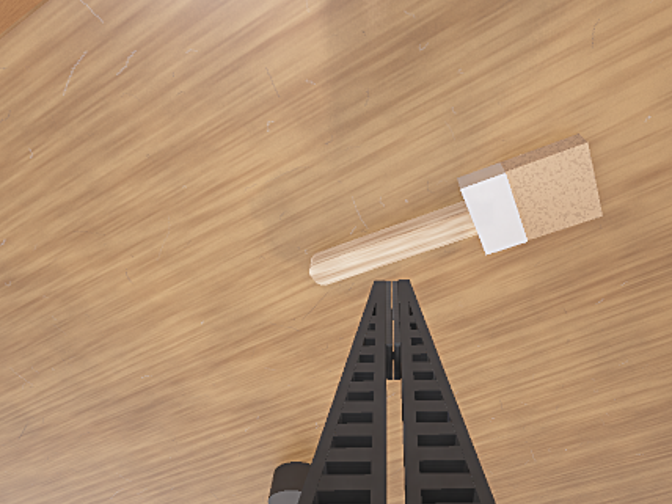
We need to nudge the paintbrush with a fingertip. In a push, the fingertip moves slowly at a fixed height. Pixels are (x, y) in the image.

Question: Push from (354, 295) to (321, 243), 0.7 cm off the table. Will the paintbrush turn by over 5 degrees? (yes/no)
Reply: yes

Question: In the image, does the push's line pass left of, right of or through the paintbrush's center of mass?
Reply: Left of it

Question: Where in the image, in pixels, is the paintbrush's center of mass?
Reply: (474, 216)

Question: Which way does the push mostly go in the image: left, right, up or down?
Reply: up
